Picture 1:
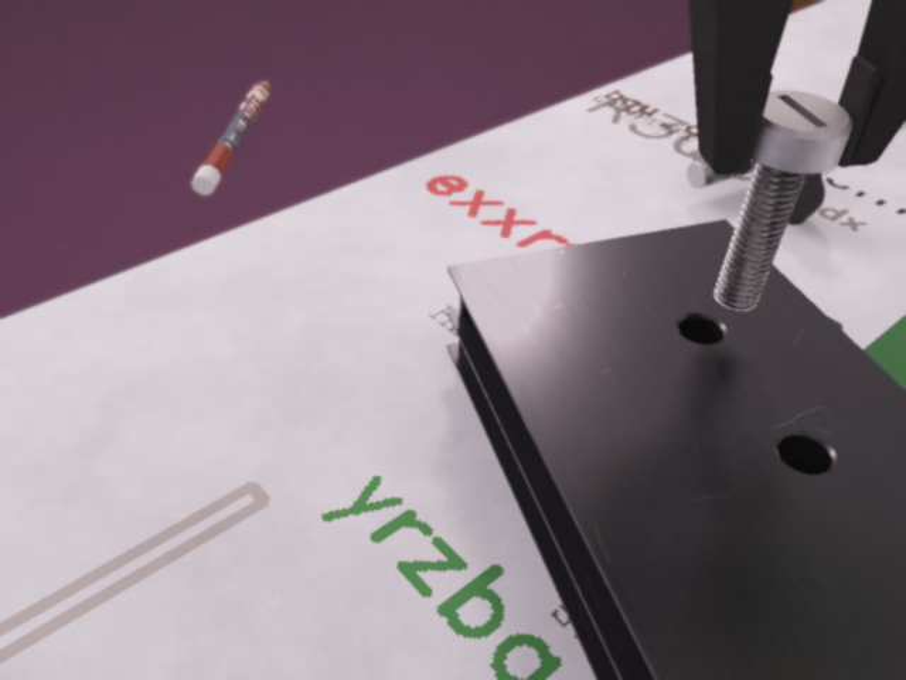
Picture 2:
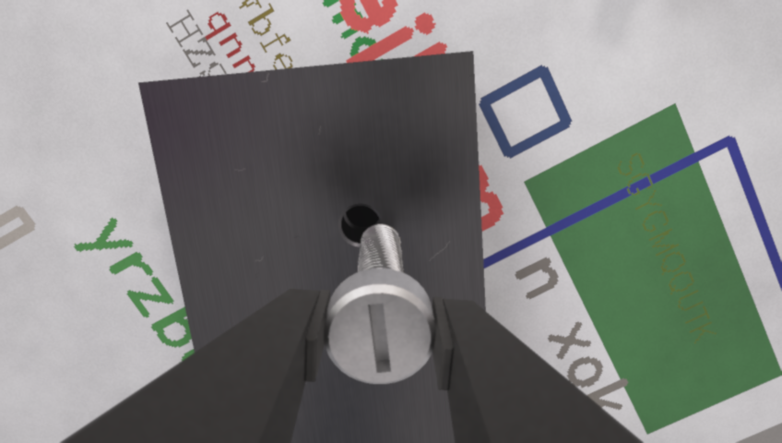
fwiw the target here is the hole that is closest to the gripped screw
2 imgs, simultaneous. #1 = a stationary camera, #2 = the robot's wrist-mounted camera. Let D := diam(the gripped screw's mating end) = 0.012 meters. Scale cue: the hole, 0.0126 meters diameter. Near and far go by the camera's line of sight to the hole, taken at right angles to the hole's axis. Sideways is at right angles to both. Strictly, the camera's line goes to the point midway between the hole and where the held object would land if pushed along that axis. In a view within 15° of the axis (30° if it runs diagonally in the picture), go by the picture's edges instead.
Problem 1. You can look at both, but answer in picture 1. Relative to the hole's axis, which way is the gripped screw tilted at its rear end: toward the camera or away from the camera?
Toward

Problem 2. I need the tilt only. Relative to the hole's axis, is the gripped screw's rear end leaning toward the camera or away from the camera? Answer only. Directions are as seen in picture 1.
Toward

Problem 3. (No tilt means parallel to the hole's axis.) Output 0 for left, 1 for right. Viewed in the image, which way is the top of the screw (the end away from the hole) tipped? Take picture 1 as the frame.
1

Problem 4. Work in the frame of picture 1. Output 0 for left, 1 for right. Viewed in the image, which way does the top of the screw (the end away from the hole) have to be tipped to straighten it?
0
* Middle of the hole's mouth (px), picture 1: x=701, y=328
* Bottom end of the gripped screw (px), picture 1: x=735, y=299
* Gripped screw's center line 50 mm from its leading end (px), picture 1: x=793, y=132
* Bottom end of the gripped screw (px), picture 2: x=380, y=242
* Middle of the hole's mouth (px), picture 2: x=360, y=225
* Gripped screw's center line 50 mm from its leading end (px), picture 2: x=379, y=325
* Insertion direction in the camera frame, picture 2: [0.00, -0.27, 0.96]
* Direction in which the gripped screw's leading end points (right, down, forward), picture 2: [-0.02, -0.31, 0.95]
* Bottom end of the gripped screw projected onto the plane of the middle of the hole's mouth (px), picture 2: x=381, y=231
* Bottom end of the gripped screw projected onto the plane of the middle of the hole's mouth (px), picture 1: x=725, y=330
